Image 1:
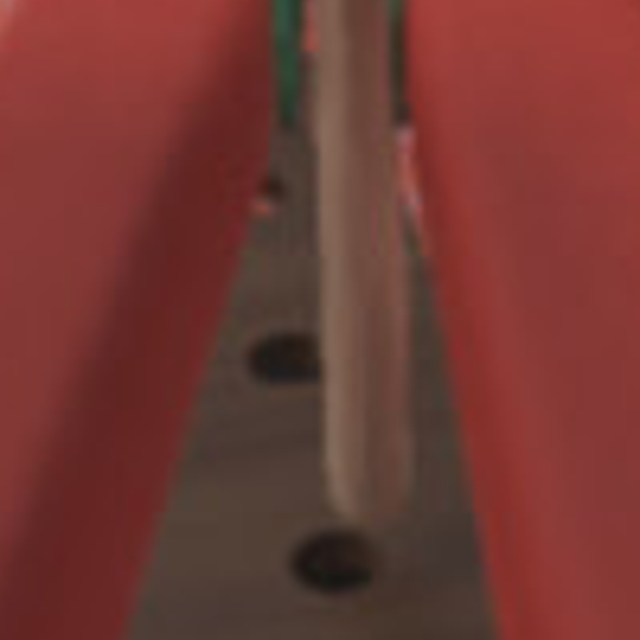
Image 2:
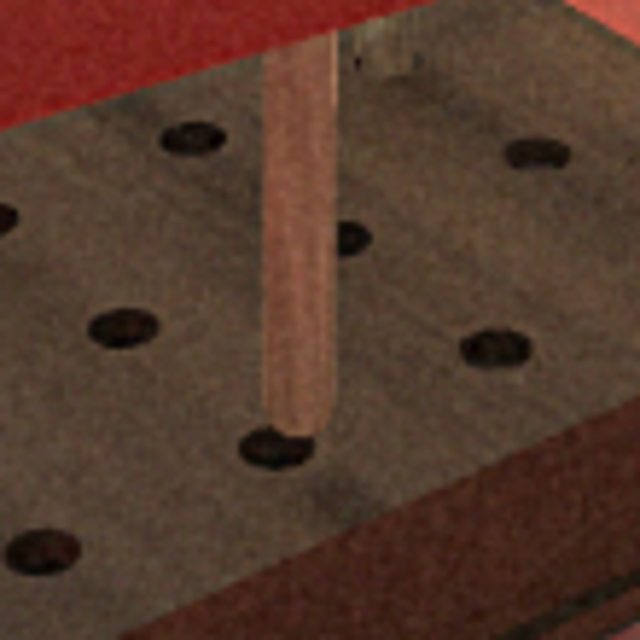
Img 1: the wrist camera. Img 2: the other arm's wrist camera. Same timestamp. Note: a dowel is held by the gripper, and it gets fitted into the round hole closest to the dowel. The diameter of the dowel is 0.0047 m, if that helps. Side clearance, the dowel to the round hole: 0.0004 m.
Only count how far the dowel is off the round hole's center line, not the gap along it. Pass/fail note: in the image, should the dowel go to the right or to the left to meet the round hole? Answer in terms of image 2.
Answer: To the left
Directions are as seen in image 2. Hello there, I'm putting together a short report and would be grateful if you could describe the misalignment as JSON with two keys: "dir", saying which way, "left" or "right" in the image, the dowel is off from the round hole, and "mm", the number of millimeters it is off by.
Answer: {"dir": "right", "mm": 1.6}
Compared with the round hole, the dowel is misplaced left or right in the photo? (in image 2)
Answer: Right
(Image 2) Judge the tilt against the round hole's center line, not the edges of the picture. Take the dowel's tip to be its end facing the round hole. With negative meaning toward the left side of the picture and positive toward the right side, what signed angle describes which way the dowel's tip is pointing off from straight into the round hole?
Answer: -2.6°
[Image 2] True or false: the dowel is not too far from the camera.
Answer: True
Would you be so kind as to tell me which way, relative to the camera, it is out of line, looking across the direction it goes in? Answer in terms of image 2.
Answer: Toward the camera
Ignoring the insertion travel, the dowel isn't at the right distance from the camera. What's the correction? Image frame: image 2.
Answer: Move it farther from the camera.
